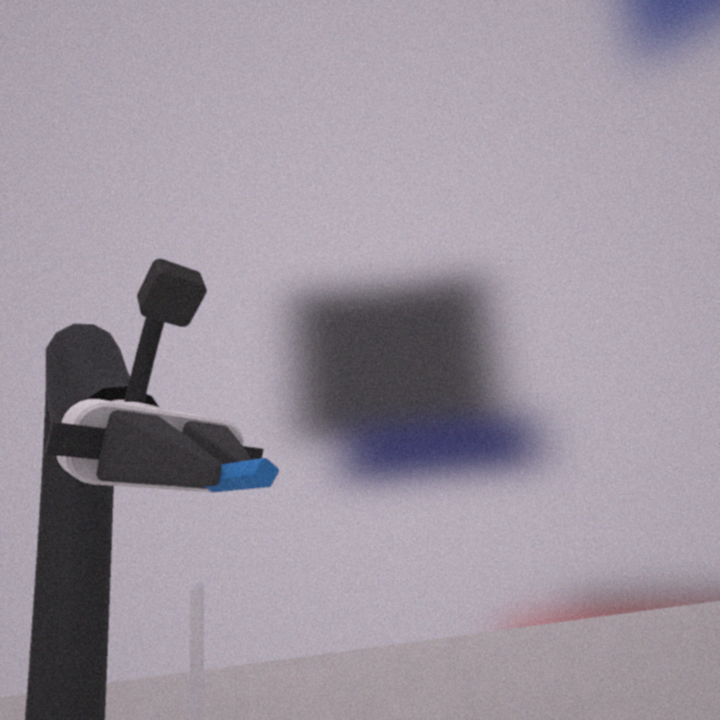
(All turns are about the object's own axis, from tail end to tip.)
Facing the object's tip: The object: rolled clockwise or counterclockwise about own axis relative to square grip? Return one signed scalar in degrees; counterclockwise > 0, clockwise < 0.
-30
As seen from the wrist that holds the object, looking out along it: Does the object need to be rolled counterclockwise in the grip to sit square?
No
